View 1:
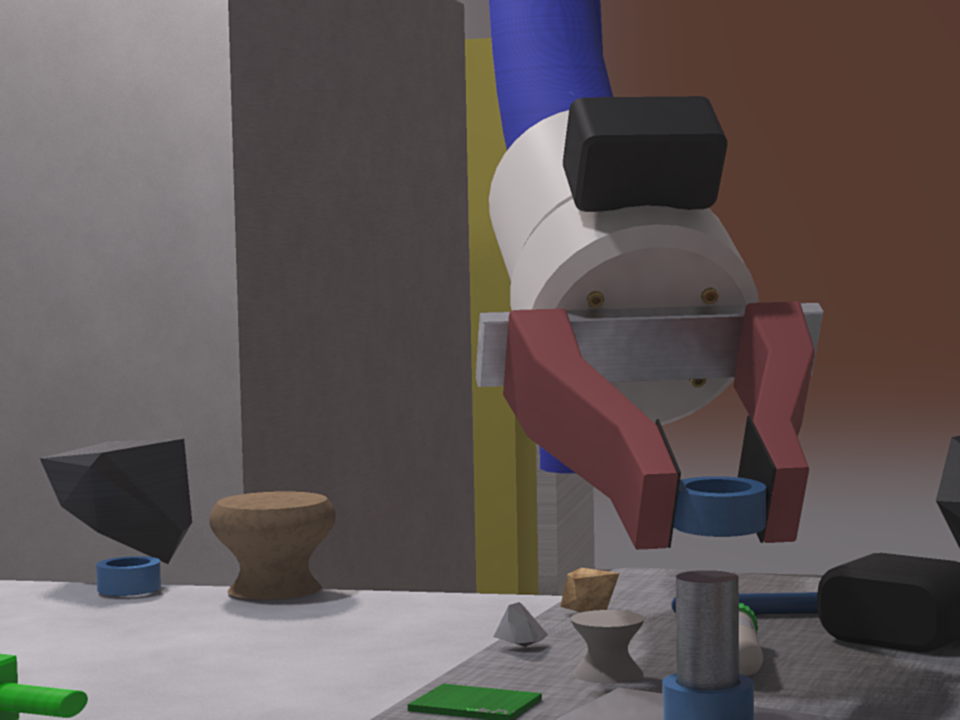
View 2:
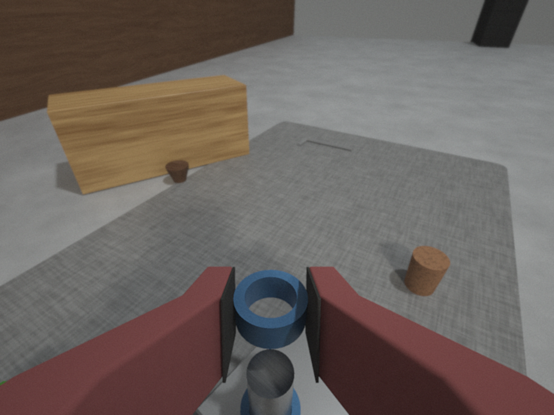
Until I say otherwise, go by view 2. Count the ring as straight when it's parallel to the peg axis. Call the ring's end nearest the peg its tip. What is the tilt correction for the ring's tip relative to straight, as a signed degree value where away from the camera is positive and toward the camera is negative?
+4°
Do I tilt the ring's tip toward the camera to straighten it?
No.
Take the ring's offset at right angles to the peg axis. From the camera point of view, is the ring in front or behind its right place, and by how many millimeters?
Behind, 11 mm
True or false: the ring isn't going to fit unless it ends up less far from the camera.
True
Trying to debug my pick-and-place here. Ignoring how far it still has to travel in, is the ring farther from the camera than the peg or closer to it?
Farther
